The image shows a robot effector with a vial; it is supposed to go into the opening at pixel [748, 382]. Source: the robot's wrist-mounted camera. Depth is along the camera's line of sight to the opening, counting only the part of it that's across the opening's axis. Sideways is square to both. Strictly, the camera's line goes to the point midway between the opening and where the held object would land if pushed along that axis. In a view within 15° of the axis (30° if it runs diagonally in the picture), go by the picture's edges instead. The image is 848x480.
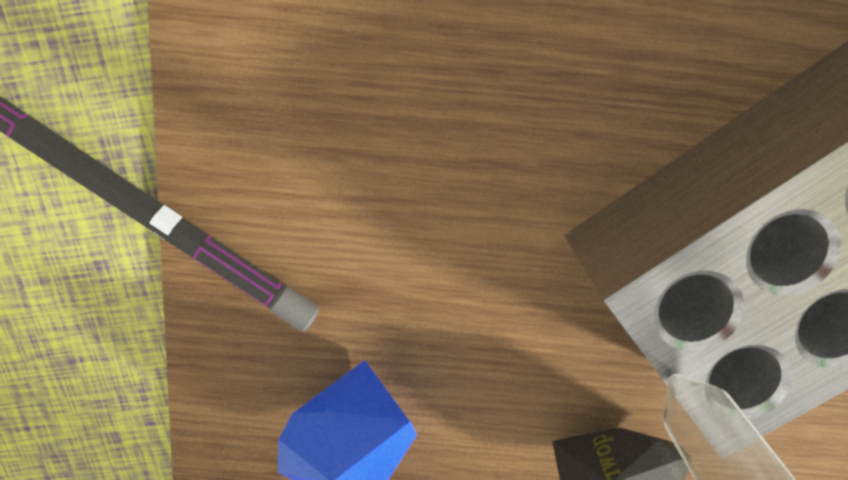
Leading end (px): (675, 380)
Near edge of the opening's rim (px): (729, 358)
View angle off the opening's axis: 40°
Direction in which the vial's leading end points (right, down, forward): [0.02, -0.33, 0.94]
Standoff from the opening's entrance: 1.5 mm
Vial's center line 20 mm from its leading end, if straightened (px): (708, 428)
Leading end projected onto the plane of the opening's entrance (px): (673, 377)

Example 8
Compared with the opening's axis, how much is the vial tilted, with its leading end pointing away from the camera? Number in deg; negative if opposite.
0

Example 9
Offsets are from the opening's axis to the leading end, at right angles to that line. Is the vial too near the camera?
Yes
